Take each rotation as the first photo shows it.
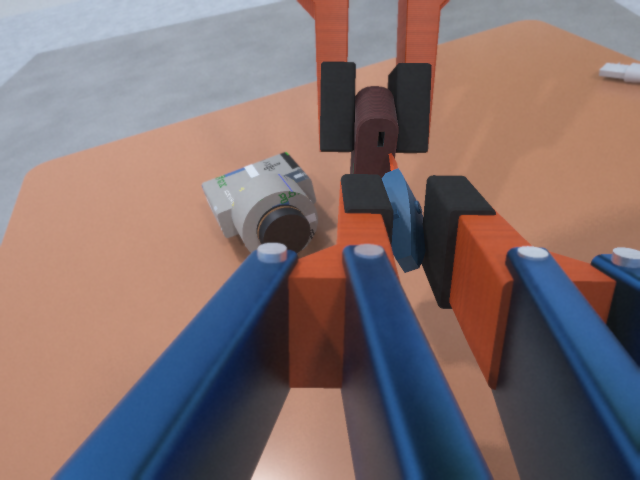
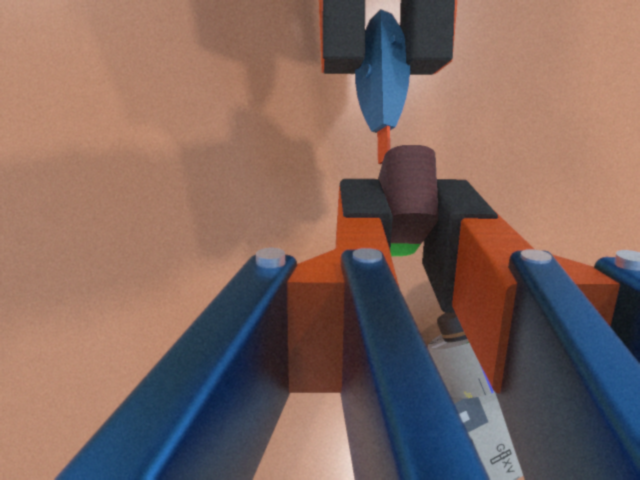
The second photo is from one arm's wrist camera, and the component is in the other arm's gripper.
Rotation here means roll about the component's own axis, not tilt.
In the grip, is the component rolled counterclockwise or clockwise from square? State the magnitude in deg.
29° counterclockwise
